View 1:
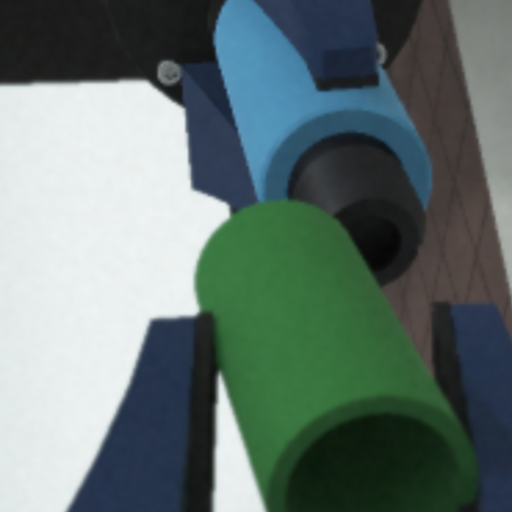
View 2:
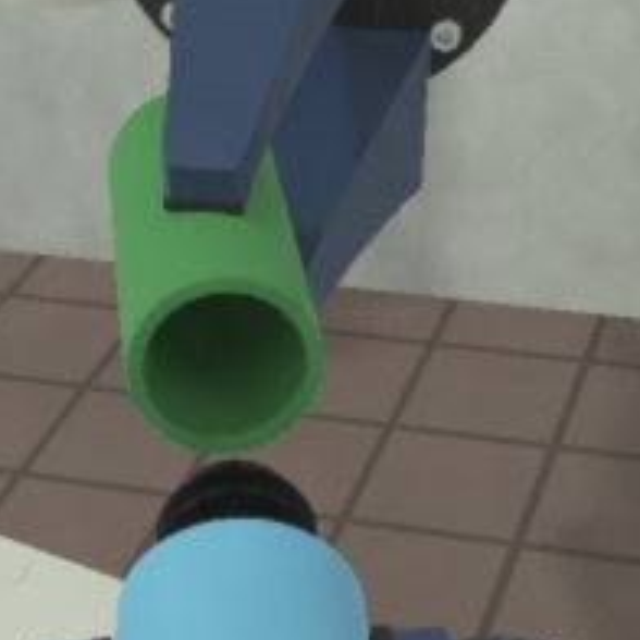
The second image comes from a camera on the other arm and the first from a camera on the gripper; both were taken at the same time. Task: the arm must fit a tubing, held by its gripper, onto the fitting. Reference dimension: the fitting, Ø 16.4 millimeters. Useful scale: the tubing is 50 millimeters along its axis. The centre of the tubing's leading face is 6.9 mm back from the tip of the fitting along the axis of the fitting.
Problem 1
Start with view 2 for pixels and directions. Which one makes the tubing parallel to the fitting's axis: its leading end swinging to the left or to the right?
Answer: left
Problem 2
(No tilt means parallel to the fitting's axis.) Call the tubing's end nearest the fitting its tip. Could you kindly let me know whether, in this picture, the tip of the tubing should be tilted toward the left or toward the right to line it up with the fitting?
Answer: The tip should be tilted toward the left.
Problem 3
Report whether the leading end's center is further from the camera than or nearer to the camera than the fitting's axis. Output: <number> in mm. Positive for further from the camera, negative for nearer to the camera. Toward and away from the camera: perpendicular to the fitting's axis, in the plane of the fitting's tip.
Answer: -12.7
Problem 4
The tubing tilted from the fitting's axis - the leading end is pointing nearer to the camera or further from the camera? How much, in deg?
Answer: nearer, 3°
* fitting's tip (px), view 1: (369,244)
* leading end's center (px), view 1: (276,277)
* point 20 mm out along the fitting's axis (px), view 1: (401,322)
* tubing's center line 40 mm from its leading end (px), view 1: (349,439)
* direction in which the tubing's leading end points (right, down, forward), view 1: [-0.22, -0.46, 0.86]
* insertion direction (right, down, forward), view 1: [-0.17, -0.52, 0.84]
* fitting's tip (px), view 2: (235,511)
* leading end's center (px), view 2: (225,368)
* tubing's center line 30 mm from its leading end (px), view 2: (202,241)
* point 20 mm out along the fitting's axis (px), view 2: (231,404)
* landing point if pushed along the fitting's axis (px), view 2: (227,405)
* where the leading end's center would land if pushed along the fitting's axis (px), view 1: (269,251)
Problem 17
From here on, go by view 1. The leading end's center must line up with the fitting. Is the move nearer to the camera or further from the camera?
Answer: further
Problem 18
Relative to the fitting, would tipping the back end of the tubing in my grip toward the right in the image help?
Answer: No
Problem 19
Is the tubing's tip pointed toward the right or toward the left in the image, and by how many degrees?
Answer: Toward the left, 4°
